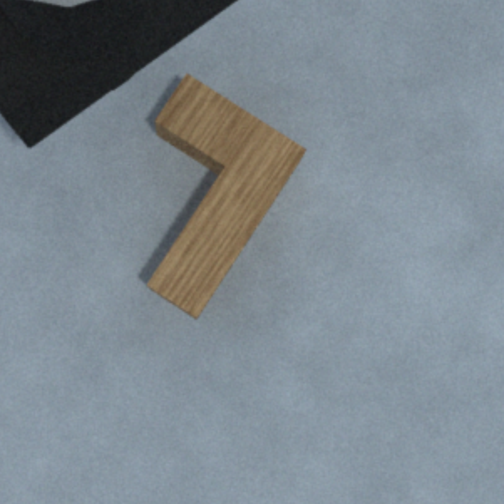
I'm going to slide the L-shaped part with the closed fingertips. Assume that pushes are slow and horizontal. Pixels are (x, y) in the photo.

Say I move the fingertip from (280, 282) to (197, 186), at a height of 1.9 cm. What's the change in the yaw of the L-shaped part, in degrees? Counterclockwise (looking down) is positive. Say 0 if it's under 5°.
-25
